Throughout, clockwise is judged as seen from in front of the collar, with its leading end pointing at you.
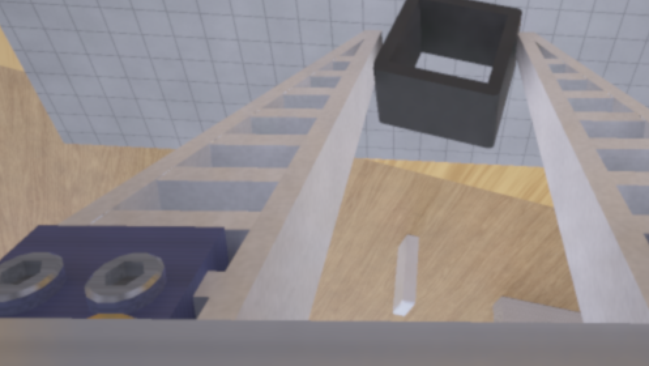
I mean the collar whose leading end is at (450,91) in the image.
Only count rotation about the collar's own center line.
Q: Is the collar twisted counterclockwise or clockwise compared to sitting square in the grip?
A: Counterclockwise

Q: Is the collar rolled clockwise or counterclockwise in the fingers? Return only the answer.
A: Counterclockwise
